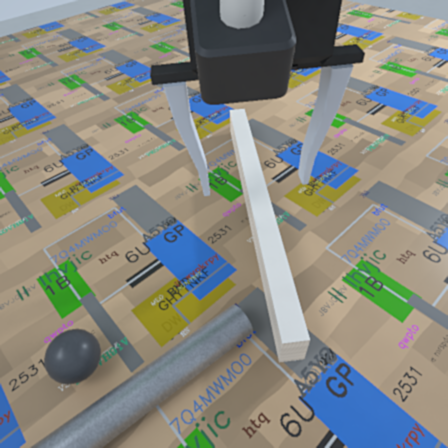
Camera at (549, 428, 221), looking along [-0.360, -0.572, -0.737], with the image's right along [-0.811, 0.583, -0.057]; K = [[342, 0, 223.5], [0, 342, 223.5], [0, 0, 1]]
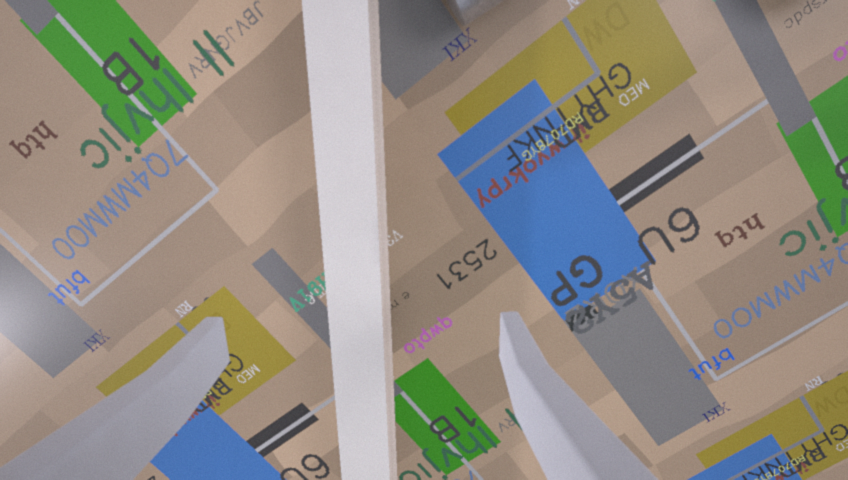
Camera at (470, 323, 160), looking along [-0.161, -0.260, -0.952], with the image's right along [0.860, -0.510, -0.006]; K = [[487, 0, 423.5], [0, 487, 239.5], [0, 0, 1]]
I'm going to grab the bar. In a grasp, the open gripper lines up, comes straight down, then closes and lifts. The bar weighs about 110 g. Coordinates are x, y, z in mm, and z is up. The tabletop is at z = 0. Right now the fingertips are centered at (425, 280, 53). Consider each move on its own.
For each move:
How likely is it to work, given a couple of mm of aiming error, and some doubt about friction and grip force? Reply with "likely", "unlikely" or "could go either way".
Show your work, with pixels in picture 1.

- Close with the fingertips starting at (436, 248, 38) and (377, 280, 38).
Open fingertips: (219, 184) and (301, 173)
Their height above the table: 38 mm
Way in: clear.
Between the pads: nothing. They close 9 mm short of it.
Answer: unlikely

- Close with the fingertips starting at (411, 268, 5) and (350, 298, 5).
Open fingertips: (258, 211) and (333, 199)
Their height above the table: 5 mm
Way in: a finger hits the bar at (256, 187).
Answer: unlikely
